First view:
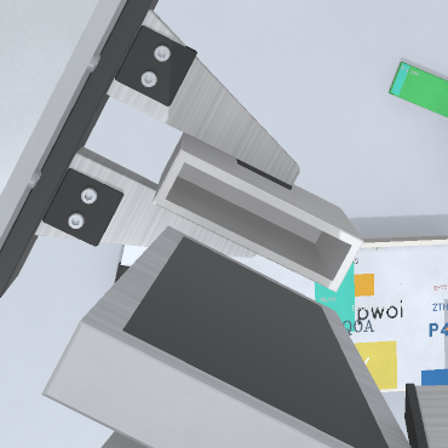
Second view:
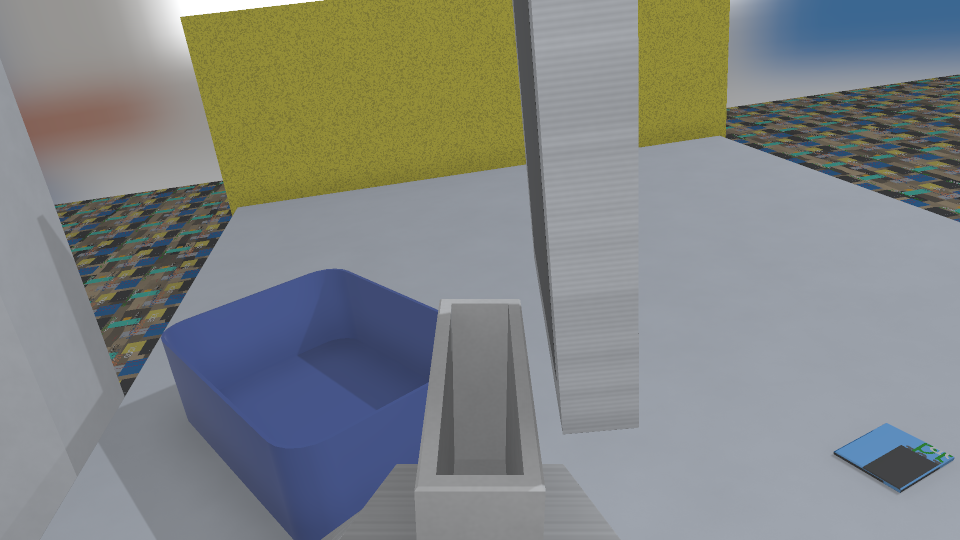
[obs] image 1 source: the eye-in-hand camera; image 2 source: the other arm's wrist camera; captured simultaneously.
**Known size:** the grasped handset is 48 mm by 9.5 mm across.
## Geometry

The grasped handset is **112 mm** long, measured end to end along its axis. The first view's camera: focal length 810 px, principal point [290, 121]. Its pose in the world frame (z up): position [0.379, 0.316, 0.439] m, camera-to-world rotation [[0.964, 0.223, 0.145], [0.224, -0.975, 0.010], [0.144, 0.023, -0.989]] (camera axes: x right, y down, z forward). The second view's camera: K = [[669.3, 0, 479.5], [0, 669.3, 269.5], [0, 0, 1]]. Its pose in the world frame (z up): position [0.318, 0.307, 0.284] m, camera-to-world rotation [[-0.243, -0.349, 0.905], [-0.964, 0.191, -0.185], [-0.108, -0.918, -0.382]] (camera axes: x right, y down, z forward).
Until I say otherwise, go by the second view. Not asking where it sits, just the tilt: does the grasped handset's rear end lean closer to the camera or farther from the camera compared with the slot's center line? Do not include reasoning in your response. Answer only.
Closer
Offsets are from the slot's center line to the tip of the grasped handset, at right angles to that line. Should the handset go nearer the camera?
Yes
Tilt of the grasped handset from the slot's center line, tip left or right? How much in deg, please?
Right, 6°
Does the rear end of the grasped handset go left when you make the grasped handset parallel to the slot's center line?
No
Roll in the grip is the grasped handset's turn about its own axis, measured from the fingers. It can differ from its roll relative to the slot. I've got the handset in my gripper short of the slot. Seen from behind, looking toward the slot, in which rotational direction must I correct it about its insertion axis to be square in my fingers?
Counter-clockwise
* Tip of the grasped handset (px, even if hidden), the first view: [243, 285]
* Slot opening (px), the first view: [260, 222]
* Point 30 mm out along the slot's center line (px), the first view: [268, 255]
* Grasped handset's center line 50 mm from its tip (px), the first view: [243, 330]
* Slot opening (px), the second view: [480, 370]
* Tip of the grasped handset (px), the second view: [576, 328]
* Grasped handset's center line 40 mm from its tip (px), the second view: [561, 70]
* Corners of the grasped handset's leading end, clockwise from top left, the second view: [537, 261], [582, 257], [633, 428], [566, 434]
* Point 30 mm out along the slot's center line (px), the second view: [480, 184]
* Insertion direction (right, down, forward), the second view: [0.00, 0.92, 0.38]
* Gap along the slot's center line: 6 mm
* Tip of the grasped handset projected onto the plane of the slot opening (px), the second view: [574, 361]
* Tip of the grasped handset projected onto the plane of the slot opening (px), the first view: [242, 277]
